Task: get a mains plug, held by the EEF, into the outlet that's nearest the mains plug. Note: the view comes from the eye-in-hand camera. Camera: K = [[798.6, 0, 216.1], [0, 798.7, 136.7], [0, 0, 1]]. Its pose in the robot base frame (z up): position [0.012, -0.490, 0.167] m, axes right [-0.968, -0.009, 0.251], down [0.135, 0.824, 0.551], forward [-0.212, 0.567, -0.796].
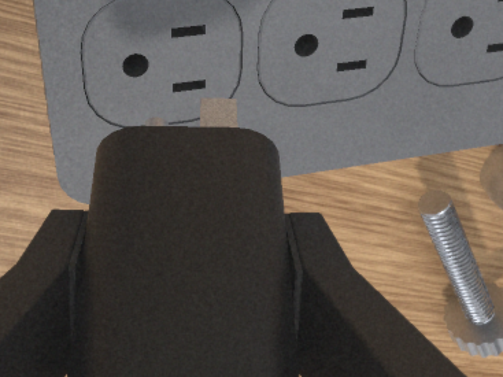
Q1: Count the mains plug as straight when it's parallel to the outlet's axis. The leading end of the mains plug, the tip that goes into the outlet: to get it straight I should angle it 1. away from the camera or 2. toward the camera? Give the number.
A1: 1

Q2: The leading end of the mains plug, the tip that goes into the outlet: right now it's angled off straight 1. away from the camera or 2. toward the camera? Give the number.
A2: 2

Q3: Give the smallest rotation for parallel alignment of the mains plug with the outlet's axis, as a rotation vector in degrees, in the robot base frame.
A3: [11, -14, 0]

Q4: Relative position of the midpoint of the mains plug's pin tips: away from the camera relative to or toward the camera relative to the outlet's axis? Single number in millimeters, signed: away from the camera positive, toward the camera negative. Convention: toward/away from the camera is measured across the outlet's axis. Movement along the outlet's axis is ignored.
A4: 1

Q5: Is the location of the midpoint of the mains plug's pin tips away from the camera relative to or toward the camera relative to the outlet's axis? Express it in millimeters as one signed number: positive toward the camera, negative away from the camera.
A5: -1

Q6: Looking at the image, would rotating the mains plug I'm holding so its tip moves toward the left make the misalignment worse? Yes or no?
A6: No

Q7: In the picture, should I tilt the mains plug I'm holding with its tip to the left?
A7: Yes

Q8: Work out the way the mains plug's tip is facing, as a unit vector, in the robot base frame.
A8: [-0.23, -0.19, -0.95]

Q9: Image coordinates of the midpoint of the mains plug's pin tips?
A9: [188, 125]

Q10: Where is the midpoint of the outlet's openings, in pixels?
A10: [164, 62]

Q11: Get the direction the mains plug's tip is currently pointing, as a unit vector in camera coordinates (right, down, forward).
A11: [-0.01, -0.71, 0.70]

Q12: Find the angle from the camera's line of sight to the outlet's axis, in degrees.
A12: 31

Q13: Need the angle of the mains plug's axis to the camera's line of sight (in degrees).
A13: 44

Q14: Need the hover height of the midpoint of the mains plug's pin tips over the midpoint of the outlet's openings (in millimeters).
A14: 22

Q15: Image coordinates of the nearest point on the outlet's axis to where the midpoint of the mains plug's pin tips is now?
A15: [188, 120]

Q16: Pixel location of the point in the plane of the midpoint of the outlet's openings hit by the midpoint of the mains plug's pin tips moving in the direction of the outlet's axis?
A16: [164, 66]
